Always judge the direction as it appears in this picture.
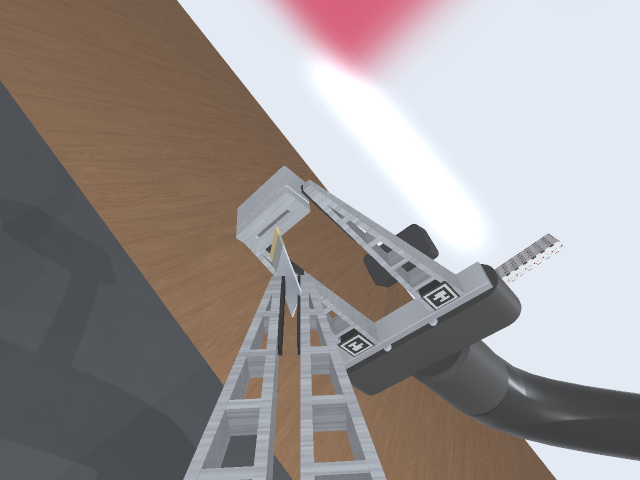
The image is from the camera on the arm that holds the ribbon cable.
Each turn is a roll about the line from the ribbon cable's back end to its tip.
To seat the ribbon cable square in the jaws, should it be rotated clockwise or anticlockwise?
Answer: Anticlockwise
